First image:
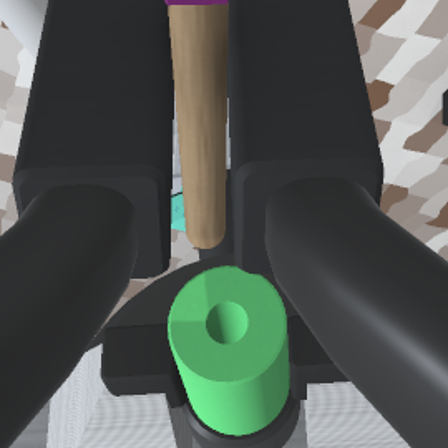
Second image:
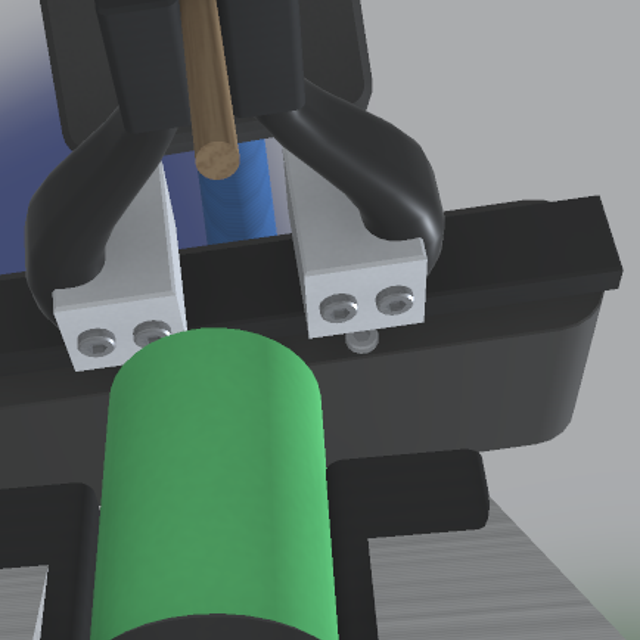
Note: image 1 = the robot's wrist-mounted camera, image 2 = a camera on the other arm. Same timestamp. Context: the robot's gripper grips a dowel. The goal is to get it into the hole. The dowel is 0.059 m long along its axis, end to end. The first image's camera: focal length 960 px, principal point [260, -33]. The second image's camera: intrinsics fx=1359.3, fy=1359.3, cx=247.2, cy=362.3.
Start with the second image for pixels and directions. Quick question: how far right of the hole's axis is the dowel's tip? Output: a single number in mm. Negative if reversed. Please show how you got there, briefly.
Tip at [217, 160], hole at [215, 402]
Gap along the axis ≈ 33.6 mm
Pushed straight in, it lands at [217, 416]
Its miss has a component of 2.6 px right
Scale that way ≈ 13.05 px/mm
Offset = 2.6 / 13.05 = 0.2 mm
Answer: +0.2

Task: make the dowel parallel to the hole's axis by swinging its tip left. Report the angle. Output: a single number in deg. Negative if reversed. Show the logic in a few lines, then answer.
Tip at [217, 160]
30 mm back along its center line: [200, 20]
If it were straight, that would be at [217, 2]
The difference has a component of 17.6 px left
At about 8.99 px/mm, that's 17.6 / 8.99 = 2.0 mm
Its back end leans asin(2.0 / 30) = 4° that way, so its tip points right
Answer: +4

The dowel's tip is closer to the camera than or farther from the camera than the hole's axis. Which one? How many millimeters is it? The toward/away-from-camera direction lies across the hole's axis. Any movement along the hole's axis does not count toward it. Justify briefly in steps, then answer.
The second image: tip at [217, 160], hole at [215, 402]
The first image: tip at [205, 229], hole at [226, 322]
Let g be the gap along the axis, d the offset away from the second image's camera, and s the offset to the right in the second image
s ≈ 0.2 mm
In the second image it looks 22.9 mm out along the axis: 0.71 g - 0.7 d = 22.9
In the first image it looks 9.6 mm out along the axis: 0.33 g - 0.94 d + 0.04 s = 9.6
Solving: g = 33.9 mm, d = 1.7 mm
Answer: Farther, 1.7 mm

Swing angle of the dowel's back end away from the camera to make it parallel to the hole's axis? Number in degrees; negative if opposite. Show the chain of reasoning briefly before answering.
Tip at [217, 160]
30 mm back along its center line: [200, 20]
If it were straight, that would be at [217, 2]
The difference has a component of 17.3 px farther from the camera
At about 8.09 px/mm, that's 17.3 / 8.09 = 2.1 mm
Its back end leans asin(2.1 / 30) = 4° that way, so its tip points closer to the camera
Answer: -4
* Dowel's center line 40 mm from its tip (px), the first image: [199, 30]
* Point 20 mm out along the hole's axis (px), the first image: [215, 264]
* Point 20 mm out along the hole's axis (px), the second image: [215, 237]
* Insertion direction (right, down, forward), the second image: [0.02, 0.69, -0.72]
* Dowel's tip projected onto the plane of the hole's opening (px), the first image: [227, 334]

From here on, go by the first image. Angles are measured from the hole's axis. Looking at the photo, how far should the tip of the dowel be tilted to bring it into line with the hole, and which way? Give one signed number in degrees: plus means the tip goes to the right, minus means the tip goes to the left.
4°

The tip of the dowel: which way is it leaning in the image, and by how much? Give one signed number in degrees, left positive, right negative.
4°
